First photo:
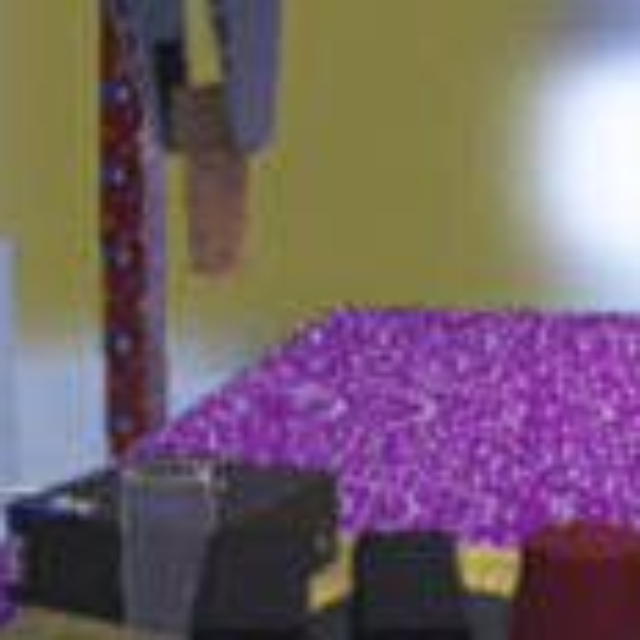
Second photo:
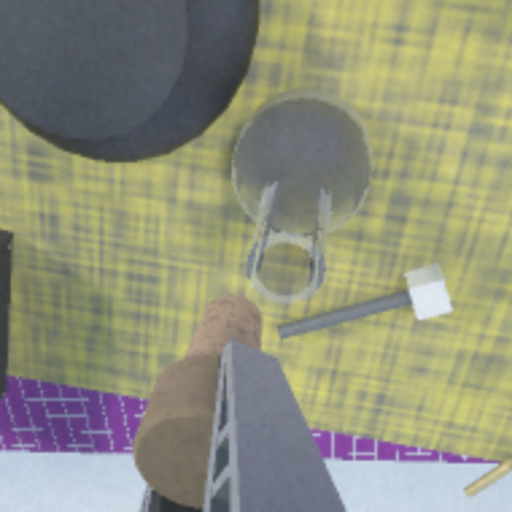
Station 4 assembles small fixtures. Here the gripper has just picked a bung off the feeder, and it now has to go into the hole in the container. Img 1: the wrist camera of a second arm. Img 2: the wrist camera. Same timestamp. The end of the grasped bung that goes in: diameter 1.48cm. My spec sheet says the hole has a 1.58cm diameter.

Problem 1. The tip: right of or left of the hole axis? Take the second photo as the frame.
left

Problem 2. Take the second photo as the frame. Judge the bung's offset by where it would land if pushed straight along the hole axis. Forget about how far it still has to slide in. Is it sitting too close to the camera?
Yes

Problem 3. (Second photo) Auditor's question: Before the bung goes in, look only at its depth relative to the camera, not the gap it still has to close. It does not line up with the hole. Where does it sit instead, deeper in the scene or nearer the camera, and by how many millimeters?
Nearer the camera, 9.6 mm
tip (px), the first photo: (217,272)
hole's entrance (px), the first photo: (165,471)
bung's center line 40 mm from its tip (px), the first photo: (216,100)
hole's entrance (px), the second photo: (285,269)
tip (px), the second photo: (233,320)
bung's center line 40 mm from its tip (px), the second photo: (199,449)
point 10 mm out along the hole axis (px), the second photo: (282,287)
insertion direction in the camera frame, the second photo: [0.16, -0.53, 0.84]
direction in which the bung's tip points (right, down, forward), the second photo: [0.16, -0.53, 0.84]
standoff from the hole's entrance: 46.3 mm
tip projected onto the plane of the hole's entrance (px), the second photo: (256,230)
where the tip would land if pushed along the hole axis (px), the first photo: (220,466)

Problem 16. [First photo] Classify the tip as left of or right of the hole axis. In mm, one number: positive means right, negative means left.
13.0
